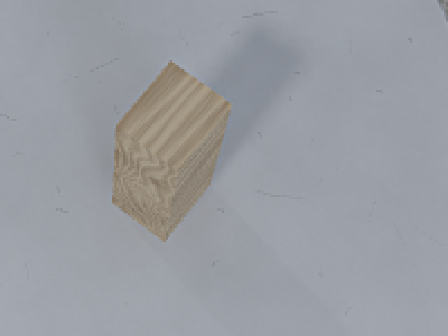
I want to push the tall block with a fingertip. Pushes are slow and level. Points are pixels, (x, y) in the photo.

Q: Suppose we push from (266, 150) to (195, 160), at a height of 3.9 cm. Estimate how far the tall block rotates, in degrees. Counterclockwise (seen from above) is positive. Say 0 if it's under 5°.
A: 0
